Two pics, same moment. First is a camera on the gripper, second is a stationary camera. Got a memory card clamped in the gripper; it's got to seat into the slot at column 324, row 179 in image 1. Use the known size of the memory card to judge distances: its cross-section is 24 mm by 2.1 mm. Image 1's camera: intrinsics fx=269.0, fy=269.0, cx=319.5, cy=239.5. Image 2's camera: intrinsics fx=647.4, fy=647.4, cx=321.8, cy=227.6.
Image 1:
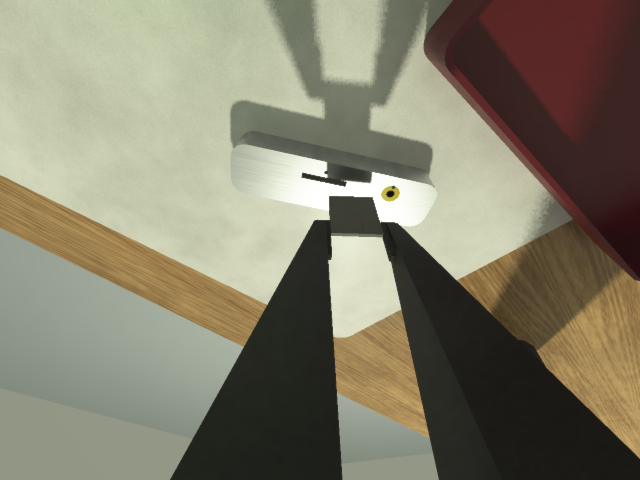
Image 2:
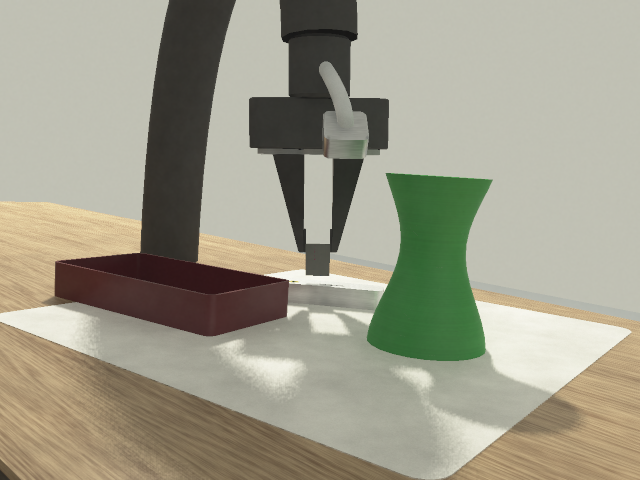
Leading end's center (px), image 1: (350, 197)
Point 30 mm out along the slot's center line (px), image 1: (322, 211)
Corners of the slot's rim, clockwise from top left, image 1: (302, 172), (347, 181), (345, 187), (301, 177)
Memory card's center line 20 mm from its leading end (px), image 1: (354, 219)
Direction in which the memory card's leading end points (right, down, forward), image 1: [-0.01, -0.65, 0.76]
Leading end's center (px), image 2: (317, 275)
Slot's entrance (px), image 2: (332, 285)
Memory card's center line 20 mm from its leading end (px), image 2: (317, 255)
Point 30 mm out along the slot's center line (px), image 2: (333, 255)
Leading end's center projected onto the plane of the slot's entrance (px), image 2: (317, 283)
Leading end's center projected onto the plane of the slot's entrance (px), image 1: (349, 190)

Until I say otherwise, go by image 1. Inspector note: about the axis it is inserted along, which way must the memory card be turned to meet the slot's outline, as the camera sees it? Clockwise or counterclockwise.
clockwise

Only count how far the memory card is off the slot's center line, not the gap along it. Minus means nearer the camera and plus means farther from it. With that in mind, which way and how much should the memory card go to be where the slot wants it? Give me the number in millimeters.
-6.8 mm

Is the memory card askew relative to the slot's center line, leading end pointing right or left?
Left
